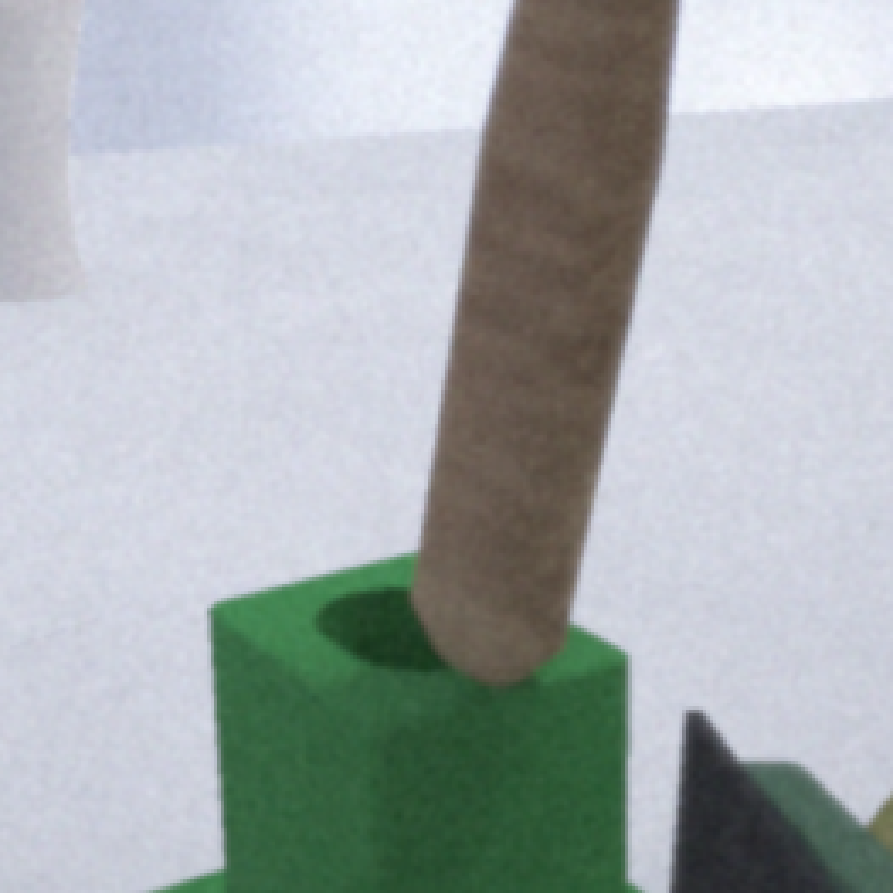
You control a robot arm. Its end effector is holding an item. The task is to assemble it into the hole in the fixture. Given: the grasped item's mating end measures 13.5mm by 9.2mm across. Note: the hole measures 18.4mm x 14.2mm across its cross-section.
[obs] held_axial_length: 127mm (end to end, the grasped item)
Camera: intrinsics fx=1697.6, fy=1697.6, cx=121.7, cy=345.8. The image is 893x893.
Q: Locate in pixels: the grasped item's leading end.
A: x=480, y=656

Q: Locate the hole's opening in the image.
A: x=407, y=627

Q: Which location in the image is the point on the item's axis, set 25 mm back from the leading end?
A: x=527, y=386

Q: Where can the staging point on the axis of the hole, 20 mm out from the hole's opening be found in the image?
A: x=400, y=409

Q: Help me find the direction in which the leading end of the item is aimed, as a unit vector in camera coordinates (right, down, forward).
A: [-0.05, 0.90, 0.43]

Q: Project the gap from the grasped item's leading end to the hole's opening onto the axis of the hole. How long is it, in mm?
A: 1 mm

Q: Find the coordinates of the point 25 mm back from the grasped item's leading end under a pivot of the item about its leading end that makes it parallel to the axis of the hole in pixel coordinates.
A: x=474, y=364

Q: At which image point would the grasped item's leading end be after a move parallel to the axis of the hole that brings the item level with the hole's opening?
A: x=480, y=668

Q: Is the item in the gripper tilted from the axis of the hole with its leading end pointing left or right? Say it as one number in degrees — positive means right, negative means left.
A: -8.9

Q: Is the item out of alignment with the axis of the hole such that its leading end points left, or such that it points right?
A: left

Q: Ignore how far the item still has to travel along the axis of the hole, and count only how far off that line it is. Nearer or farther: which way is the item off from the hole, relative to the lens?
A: Nearer

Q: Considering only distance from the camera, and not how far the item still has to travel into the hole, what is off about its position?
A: It is too close to the camera

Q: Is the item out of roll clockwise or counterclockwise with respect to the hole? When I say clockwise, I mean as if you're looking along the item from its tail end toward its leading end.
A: counterclockwise

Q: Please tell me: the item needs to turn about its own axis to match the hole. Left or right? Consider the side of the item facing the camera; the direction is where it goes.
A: left

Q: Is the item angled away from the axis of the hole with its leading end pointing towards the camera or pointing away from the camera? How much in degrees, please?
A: 9.8° away

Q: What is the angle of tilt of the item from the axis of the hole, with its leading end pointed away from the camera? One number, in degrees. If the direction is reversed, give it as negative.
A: 9.8
